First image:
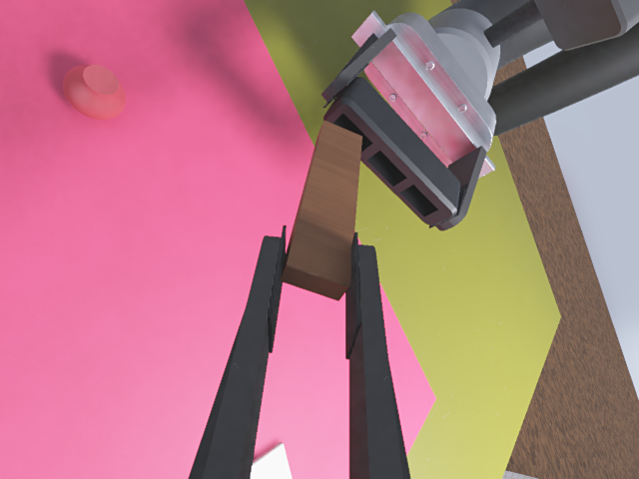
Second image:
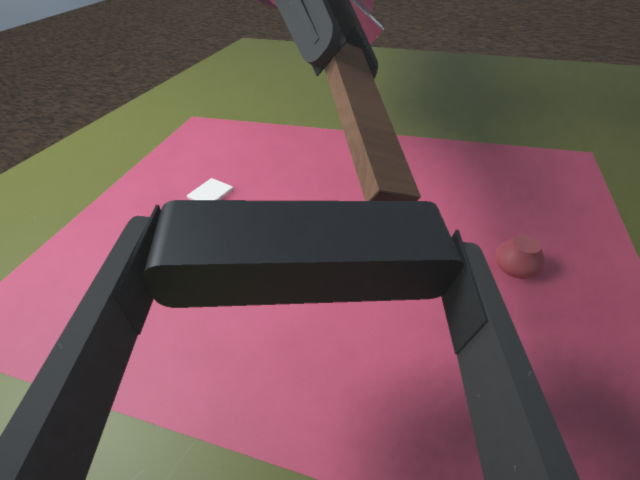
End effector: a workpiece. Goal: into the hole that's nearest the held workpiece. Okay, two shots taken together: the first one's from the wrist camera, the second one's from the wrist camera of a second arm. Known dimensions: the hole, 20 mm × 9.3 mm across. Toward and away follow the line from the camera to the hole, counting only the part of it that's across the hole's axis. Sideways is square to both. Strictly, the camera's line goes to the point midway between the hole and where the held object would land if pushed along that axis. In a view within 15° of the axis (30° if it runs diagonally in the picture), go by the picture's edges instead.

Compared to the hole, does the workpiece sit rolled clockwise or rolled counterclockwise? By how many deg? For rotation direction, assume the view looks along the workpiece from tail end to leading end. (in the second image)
20° counterclockwise
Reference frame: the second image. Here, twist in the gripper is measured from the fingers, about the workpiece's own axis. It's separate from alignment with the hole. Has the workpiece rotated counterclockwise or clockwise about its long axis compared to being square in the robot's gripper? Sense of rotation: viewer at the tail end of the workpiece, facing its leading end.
Clockwise
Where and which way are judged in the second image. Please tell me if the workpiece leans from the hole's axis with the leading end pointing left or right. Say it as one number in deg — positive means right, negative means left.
1
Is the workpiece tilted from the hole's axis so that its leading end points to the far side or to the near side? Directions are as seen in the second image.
Far side
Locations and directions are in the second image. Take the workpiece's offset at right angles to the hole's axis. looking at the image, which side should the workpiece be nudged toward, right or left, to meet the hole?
left
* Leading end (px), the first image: (339, 135)
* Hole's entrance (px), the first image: (351, 133)
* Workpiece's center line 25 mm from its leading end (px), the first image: (334, 165)
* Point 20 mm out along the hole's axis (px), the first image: (339, 157)
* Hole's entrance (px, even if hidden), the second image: (385, 222)
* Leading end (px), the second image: (394, 201)
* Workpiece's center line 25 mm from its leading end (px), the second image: (375, 148)
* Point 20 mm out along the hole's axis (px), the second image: (373, 182)
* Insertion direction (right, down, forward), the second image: [0.10, 0.75, -0.65]
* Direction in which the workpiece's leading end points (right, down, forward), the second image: [0.19, 0.86, -0.48]
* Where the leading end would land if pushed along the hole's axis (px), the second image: (400, 220)
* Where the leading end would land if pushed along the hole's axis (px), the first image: (345, 125)
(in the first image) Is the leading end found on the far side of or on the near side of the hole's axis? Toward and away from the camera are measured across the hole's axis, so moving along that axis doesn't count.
Near side
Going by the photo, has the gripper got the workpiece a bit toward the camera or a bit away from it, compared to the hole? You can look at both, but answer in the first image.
A bit toward the camera, 2.4 mm.
